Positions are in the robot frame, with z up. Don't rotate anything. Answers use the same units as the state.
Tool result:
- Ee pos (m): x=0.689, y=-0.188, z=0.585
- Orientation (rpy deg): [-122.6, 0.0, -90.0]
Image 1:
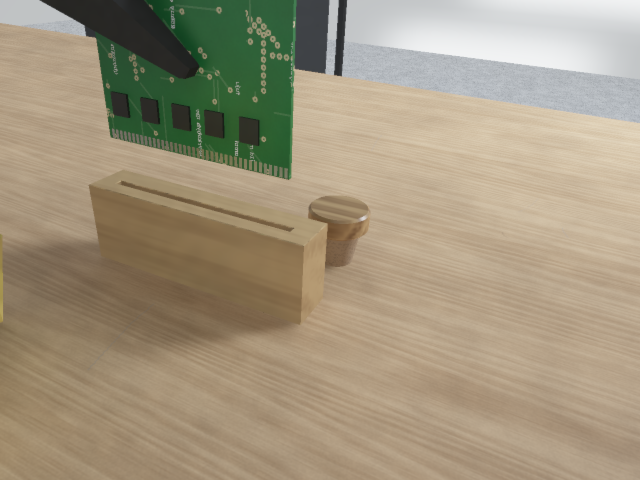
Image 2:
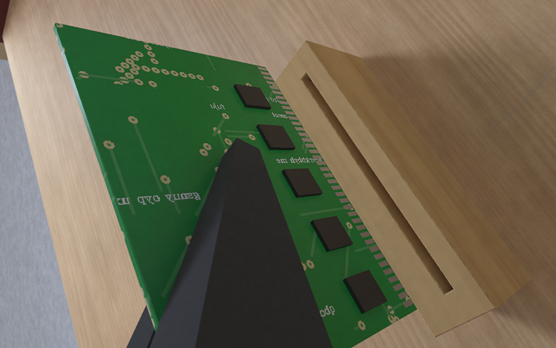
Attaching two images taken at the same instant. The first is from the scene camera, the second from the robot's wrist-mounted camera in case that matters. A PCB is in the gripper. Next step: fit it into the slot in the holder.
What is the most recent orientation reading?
[-122.6, 0.0, -90.0]

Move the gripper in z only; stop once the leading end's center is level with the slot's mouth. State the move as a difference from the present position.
x=0.000, y=0.000, z=-0.019
